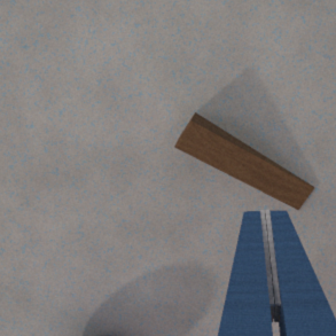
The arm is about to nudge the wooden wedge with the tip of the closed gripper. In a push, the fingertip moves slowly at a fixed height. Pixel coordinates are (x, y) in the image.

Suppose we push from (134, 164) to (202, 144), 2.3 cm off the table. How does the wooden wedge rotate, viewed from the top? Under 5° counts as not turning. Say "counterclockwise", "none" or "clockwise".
clockwise
